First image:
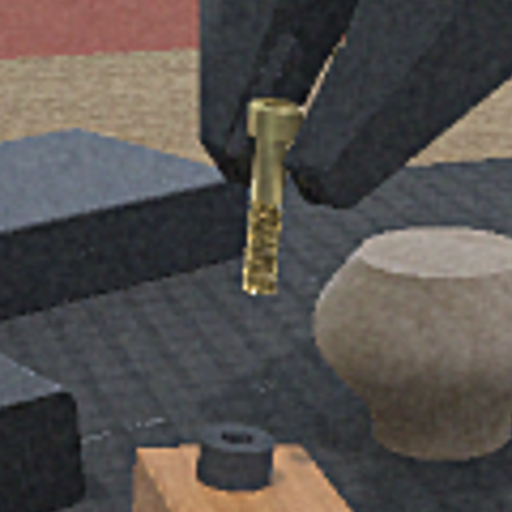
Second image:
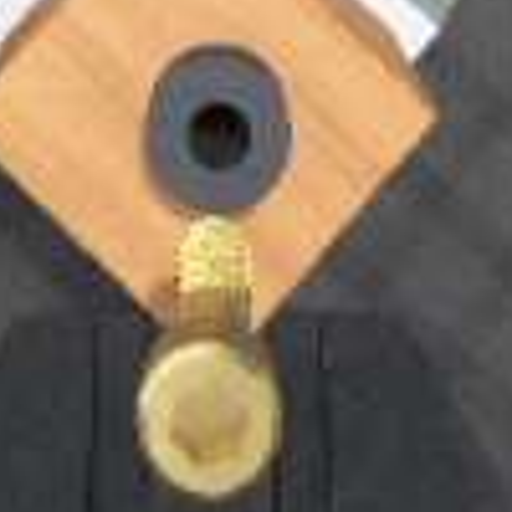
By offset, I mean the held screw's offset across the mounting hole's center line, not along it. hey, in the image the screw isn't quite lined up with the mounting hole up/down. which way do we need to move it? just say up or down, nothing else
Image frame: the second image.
up
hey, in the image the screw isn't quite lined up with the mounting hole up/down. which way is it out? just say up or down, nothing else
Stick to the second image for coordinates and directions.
down
